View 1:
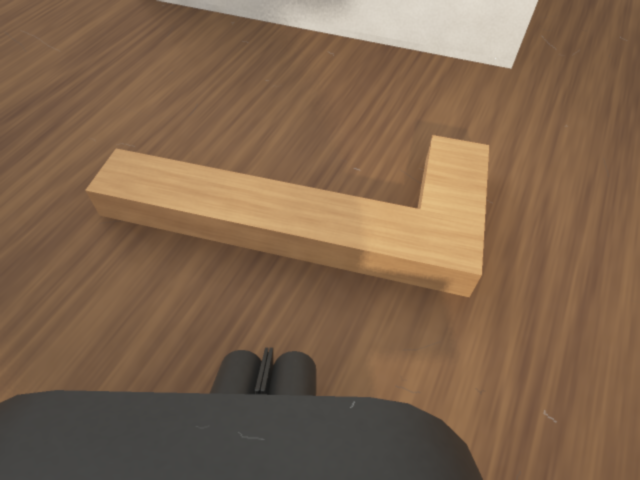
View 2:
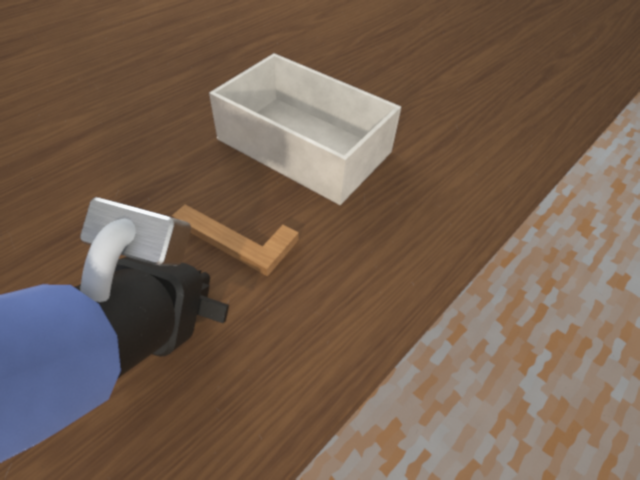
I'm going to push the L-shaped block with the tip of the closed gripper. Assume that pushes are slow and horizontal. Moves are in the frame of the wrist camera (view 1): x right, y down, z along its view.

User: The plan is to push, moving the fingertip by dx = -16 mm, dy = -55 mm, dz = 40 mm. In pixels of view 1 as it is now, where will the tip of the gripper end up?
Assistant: [230, 158]

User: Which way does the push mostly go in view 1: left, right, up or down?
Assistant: up

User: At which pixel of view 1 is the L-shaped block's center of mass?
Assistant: [322, 211]

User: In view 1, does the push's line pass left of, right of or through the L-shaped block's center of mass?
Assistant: Left of it

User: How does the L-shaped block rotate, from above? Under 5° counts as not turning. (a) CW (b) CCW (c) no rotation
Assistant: a

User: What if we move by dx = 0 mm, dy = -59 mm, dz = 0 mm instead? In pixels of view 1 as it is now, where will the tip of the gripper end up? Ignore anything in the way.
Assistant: [269, 112]

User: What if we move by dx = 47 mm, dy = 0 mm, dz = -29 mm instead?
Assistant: [540, 428]
